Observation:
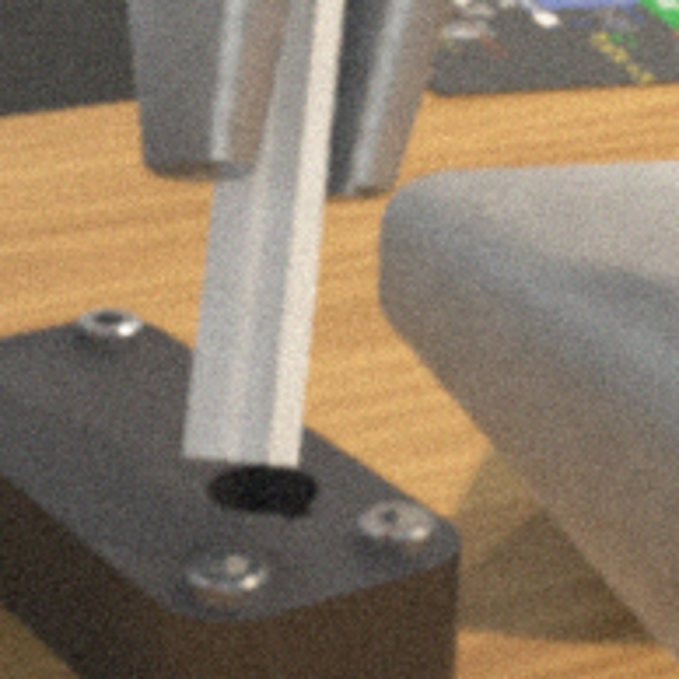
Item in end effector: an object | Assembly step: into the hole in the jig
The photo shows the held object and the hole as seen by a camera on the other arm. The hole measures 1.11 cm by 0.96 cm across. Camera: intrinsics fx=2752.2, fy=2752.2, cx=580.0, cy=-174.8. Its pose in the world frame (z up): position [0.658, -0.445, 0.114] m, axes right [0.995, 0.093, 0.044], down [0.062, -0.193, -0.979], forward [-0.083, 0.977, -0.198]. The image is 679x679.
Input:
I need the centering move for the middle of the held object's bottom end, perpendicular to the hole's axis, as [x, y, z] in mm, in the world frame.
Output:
[0.5, 7.4, 0.0]
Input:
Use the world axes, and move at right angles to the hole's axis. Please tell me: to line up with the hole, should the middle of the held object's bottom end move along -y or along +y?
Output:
+y
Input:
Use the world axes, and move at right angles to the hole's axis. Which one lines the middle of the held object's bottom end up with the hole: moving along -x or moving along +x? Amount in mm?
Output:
0 mm
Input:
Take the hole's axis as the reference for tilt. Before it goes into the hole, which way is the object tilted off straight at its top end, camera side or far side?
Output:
Far side
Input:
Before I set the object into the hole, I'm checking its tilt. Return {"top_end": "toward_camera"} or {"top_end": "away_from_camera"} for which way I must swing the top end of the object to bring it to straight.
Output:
{"top_end": "toward_camera"}
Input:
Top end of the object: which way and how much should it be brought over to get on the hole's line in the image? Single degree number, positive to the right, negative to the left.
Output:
-5.1°
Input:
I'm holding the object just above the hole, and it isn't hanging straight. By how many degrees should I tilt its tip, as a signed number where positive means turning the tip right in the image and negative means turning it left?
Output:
5.1°
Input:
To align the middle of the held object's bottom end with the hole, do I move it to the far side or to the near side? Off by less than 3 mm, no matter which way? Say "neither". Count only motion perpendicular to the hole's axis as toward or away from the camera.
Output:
far side
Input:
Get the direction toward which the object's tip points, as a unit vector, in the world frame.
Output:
[0.00, -0.44, -0.90]
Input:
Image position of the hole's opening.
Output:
(263, 488)
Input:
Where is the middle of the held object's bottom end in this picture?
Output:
(239, 461)
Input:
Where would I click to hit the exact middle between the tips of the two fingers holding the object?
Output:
(267, 188)
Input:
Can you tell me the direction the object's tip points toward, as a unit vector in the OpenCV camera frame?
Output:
[-0.08, 0.97, -0.25]
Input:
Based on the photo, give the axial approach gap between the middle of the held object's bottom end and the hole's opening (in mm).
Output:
6 mm
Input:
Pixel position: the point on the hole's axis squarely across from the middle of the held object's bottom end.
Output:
(264, 424)
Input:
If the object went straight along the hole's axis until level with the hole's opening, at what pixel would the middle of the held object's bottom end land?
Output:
(238, 527)
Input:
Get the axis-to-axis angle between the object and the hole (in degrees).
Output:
25.9°
